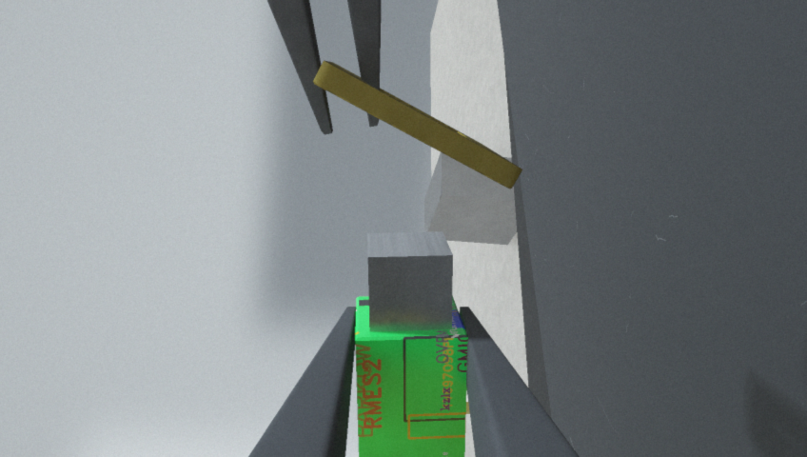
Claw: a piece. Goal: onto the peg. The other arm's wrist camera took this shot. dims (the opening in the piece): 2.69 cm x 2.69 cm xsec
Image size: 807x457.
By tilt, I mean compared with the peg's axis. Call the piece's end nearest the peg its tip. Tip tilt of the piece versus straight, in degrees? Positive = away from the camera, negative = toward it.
-4°
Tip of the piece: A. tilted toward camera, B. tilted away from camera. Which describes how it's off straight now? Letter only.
A
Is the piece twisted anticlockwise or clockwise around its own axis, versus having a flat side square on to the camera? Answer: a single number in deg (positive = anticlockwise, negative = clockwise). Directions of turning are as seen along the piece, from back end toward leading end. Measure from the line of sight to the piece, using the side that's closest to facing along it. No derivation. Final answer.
6
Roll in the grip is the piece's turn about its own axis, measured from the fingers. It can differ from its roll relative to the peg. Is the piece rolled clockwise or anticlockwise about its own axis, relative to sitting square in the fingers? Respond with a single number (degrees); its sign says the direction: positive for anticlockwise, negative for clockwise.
1
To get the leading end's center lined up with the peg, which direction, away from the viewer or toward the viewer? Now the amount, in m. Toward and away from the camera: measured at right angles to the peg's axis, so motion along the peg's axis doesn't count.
0.006 m toward
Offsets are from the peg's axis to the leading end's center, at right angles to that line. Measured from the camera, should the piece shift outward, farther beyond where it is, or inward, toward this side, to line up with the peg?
Inward
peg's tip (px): x=407, y=243
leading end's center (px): x=407, y=127
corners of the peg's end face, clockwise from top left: x=367, y=233, x=442, y=231, x=453, y=255, x=367, y=257
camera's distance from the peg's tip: 14.8 cm
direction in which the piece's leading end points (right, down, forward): [-0.47, 0.86, 0.20]
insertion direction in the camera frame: [0.01, 0.96, 0.28]
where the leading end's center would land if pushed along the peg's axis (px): x=407, y=236
